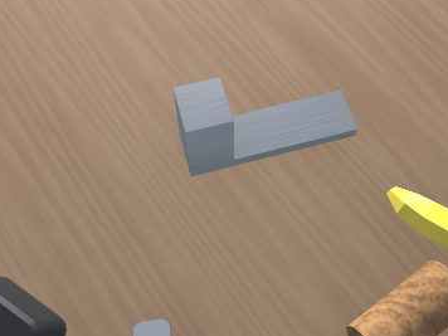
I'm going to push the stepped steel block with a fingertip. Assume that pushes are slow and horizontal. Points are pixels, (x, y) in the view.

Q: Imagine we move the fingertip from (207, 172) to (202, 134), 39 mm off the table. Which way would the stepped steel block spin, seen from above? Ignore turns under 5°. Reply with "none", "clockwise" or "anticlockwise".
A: clockwise
